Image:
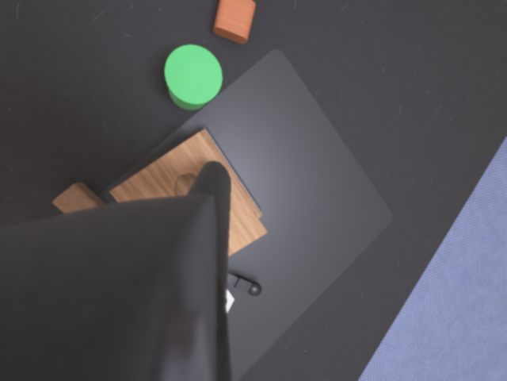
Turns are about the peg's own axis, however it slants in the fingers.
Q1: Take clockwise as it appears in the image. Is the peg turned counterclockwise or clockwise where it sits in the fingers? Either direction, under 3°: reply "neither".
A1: counterclockwise
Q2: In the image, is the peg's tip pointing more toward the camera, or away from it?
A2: away
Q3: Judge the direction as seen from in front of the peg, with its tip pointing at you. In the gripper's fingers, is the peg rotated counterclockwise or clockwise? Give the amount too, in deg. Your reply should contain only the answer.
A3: 7° clockwise
